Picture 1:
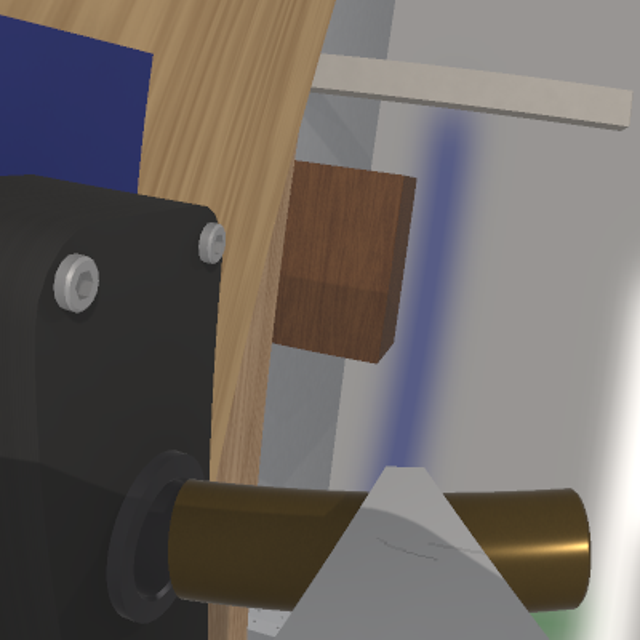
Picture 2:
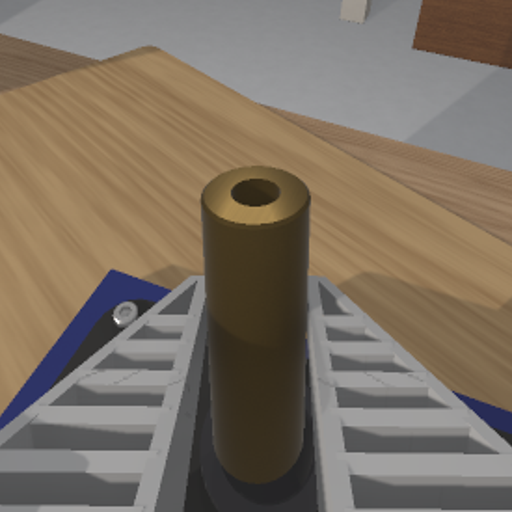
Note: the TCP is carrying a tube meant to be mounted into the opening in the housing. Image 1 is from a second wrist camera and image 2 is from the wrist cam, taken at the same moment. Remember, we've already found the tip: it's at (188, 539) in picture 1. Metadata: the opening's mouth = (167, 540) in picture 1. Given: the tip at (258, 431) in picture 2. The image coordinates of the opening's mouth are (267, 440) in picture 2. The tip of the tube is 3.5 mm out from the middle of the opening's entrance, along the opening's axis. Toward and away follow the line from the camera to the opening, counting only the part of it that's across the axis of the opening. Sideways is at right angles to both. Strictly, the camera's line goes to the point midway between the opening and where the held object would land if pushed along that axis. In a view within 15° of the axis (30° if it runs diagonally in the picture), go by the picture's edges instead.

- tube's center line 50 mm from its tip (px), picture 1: (567, 549)
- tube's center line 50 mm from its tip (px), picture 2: (255, 197)
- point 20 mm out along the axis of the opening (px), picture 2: (273, 382)
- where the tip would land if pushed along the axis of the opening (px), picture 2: (257, 440)
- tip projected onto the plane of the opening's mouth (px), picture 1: (165, 531)
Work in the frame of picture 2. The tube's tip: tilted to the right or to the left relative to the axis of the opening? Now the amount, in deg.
right, 4°
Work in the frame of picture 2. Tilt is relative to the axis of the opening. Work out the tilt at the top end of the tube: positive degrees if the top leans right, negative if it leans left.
-4°
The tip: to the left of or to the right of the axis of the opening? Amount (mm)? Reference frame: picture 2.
left, 2 mm
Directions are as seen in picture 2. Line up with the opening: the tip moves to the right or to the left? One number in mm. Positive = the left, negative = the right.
-2
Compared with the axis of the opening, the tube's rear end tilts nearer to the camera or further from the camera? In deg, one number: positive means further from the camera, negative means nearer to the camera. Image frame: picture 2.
11
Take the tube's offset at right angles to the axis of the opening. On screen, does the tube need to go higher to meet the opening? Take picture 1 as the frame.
No
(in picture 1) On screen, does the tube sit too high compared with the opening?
Yes
